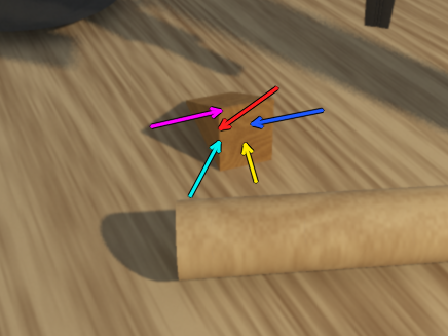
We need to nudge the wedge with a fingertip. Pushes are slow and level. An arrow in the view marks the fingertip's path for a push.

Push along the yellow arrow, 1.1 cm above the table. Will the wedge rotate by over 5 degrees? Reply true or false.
false
